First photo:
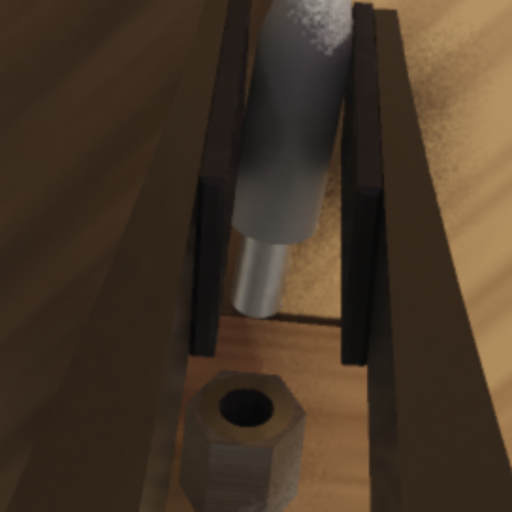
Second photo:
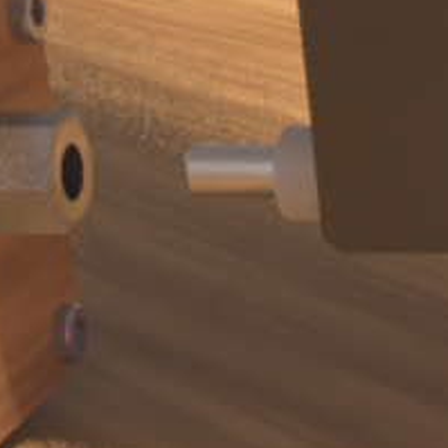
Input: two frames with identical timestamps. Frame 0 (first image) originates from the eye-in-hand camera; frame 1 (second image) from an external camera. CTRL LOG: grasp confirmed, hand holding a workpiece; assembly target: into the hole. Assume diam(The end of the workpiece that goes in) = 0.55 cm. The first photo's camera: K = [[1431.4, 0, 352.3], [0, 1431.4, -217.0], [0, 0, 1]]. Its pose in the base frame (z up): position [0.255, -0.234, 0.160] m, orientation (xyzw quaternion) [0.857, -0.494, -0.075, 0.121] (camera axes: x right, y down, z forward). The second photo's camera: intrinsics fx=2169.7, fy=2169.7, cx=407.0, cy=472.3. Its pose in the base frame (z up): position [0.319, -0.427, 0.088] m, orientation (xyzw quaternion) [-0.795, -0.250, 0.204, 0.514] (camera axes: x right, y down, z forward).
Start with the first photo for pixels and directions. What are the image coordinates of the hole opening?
(246, 408)
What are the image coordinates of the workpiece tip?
(255, 306)
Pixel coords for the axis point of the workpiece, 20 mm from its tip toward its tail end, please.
(287, 140)
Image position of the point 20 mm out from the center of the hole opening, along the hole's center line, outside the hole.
(263, 247)
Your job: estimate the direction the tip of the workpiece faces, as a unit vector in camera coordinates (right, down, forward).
[-0.18, 0.94, 0.28]
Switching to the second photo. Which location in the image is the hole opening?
(71, 172)
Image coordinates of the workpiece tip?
(190, 170)
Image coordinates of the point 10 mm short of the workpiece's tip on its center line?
(281, 171)
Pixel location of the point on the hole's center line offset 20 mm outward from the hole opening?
(255, 172)
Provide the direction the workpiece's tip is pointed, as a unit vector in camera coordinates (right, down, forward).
[-0.95, -0.06, 0.31]
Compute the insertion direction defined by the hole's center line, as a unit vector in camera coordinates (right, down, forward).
[-0.97, -0.03, 0.24]
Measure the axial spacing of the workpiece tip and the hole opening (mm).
12.9
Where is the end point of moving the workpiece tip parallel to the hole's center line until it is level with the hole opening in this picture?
(72, 170)
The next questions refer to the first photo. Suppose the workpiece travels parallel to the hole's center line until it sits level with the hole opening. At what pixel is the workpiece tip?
(244, 408)
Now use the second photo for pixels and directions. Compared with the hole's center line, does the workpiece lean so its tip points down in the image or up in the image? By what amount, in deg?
1 degree up
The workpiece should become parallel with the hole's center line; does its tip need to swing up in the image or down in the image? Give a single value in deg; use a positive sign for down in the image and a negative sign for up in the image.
1
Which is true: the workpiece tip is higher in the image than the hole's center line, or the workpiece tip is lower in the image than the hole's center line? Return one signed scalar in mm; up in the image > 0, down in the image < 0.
0.2
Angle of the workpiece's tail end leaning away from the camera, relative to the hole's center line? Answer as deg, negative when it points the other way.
-4
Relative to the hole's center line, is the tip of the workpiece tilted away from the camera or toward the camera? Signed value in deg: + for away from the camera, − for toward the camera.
4
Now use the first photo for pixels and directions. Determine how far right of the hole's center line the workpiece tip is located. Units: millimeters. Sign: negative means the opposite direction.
-0.2
